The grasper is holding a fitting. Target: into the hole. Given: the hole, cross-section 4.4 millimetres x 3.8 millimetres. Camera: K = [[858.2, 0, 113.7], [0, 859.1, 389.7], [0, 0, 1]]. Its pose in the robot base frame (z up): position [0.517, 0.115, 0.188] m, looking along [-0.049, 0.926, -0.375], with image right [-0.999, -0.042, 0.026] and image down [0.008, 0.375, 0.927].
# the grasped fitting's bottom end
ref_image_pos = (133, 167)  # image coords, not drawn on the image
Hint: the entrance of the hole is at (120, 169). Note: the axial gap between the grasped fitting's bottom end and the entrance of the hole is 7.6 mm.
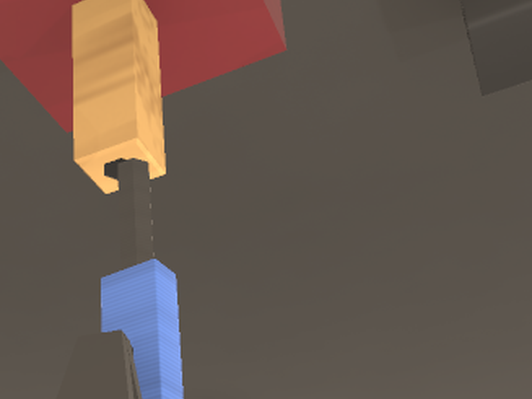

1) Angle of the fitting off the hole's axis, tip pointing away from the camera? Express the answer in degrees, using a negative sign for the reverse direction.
0

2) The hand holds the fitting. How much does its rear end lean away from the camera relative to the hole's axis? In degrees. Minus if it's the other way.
0

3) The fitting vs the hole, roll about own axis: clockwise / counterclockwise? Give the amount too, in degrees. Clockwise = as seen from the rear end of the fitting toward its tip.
counterclockwise, 7°

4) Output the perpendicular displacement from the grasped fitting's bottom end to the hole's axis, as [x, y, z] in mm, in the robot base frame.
[0.7, 10.6, 0.0]

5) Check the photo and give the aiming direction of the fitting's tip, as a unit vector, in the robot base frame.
[0.00, 0.00, -1.00]

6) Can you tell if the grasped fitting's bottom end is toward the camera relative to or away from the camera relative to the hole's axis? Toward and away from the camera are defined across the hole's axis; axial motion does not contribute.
toward

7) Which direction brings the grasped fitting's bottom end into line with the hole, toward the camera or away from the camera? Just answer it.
away

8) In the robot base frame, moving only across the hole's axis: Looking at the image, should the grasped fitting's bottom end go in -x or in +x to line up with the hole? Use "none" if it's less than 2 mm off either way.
none

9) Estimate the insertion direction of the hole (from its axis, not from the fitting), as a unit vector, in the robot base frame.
[0.00, 0.00, -1.00]

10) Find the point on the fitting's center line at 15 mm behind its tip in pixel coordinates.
(138, 290)

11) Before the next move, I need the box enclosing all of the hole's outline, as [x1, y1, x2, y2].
[104, 159, 136, 179]

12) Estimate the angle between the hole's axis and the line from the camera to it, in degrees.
54°

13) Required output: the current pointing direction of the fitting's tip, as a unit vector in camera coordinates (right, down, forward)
[-0.03, -0.93, 0.37]

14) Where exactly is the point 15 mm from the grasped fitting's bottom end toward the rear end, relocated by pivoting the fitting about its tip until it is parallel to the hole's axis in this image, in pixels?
(138, 290)

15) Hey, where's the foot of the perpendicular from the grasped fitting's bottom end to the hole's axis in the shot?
(122, 222)

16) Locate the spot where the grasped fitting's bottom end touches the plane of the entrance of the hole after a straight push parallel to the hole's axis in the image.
(131, 111)

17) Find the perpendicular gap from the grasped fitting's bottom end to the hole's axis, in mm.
10.6 mm
